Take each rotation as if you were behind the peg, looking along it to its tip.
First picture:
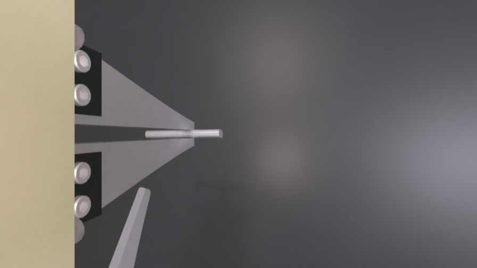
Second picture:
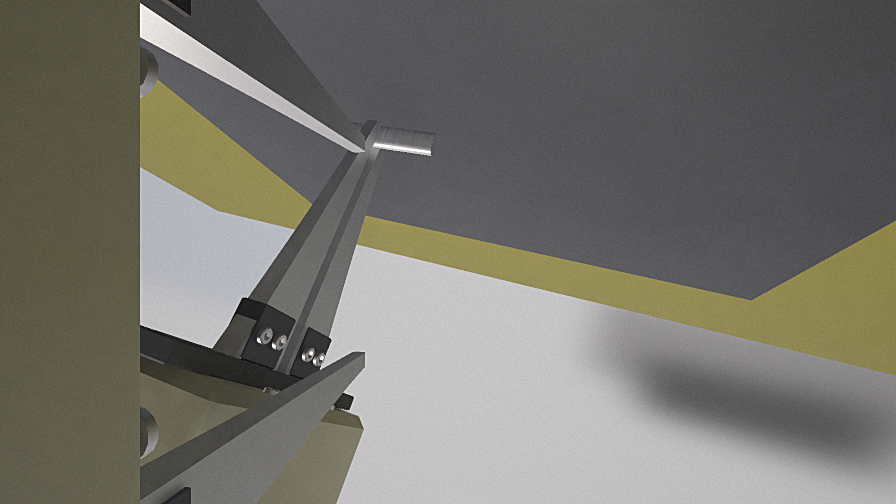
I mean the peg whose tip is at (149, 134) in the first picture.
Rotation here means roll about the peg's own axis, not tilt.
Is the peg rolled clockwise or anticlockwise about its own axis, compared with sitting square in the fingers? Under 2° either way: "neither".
clockwise
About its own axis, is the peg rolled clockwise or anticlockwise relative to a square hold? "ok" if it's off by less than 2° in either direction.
clockwise
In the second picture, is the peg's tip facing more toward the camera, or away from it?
toward
